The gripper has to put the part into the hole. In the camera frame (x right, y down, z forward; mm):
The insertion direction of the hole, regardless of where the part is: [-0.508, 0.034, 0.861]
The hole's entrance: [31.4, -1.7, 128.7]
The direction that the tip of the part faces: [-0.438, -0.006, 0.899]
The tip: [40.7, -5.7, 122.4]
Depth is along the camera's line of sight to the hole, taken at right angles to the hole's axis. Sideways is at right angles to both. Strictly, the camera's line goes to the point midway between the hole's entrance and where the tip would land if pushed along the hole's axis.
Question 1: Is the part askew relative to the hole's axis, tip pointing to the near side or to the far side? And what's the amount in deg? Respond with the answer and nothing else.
far side, 5°
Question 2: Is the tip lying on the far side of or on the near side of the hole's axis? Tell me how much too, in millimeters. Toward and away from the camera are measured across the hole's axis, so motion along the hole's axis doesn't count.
far side, 5.1 mm
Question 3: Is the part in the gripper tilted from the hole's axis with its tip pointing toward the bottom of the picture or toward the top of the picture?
up
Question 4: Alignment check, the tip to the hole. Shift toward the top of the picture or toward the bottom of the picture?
down
